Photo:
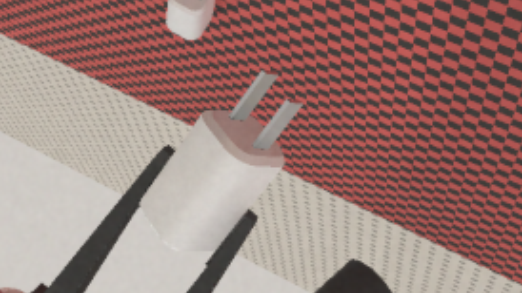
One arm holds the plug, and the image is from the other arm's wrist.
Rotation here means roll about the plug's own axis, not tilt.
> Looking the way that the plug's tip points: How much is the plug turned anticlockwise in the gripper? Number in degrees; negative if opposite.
28.3

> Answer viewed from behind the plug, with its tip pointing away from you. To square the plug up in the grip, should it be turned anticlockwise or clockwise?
Clockwise

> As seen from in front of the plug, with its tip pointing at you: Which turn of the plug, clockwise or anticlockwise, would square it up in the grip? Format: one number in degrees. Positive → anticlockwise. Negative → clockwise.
28.3
